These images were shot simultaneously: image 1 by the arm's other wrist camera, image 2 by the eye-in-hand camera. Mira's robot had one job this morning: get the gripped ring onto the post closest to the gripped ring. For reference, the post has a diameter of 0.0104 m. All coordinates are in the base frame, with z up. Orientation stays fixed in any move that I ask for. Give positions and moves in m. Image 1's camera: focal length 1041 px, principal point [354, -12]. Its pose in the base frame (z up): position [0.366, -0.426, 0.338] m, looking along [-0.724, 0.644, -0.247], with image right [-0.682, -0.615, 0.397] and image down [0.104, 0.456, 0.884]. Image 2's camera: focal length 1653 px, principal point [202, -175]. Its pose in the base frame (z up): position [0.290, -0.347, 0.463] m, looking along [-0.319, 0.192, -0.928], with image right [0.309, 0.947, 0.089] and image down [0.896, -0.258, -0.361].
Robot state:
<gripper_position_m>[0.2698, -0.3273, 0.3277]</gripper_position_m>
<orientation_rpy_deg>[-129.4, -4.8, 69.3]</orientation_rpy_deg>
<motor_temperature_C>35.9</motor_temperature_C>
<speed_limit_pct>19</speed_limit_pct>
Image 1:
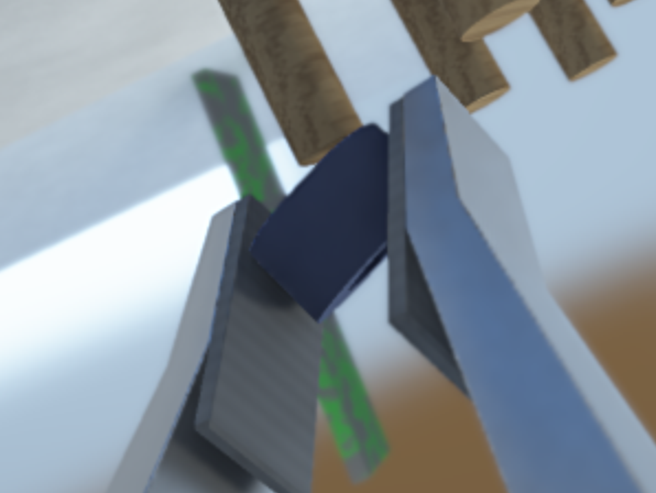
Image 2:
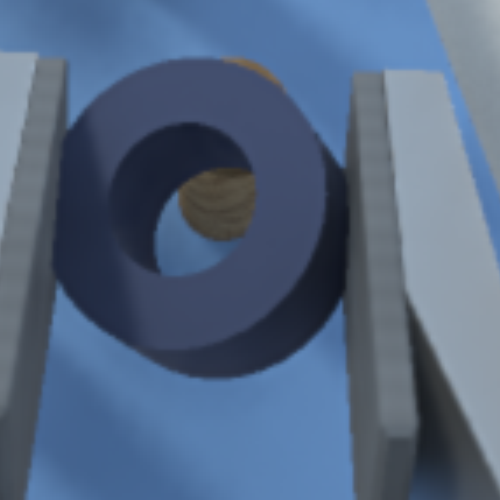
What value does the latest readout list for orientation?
[-129.4, -4.8, 69.3]

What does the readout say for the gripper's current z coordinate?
0.3277 m
